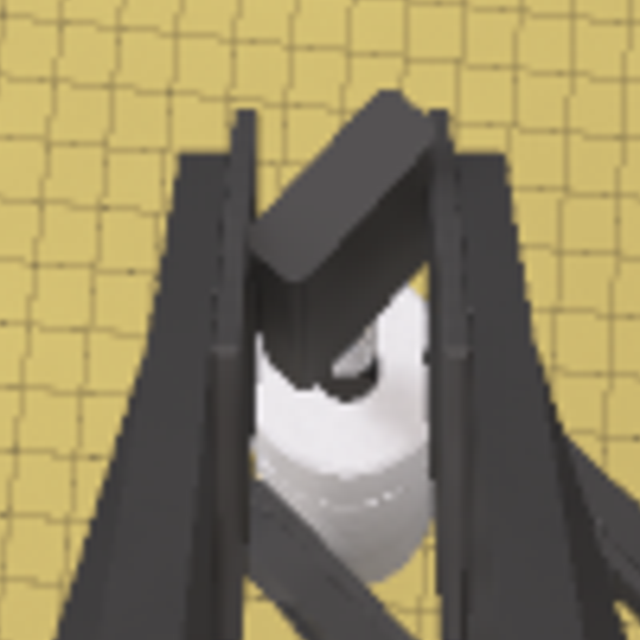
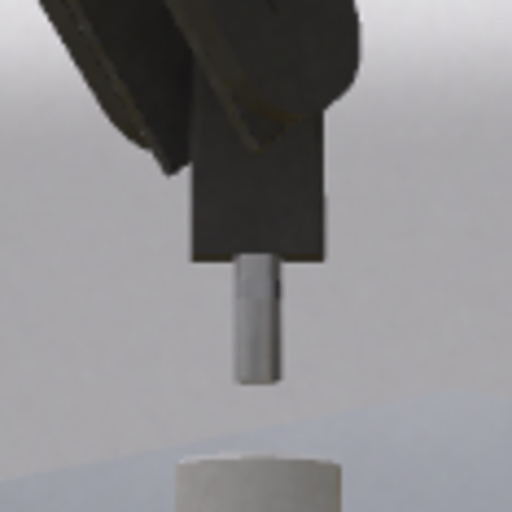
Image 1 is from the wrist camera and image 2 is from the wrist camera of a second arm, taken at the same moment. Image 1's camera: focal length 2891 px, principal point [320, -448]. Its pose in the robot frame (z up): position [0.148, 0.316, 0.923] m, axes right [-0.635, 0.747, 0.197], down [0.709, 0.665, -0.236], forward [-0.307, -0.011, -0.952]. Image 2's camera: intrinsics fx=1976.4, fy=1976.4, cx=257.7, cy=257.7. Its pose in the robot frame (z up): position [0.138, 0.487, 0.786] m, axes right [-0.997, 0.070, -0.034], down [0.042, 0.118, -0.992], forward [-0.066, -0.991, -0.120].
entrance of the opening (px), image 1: [347, 367]
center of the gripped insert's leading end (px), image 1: [345, 344]
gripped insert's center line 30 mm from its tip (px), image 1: [342, 199]
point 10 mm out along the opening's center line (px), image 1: [346, 327]
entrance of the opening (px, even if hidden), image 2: [258, 460]
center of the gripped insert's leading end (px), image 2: [257, 382]
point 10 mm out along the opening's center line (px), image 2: [258, 324]
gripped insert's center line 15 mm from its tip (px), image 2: [257, 183]
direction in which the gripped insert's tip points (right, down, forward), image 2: [0.00, 0.98, -0.20]
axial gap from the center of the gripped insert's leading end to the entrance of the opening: 5.8 mm
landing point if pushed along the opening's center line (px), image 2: [257, 460]
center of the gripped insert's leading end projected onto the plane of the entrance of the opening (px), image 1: [345, 366]
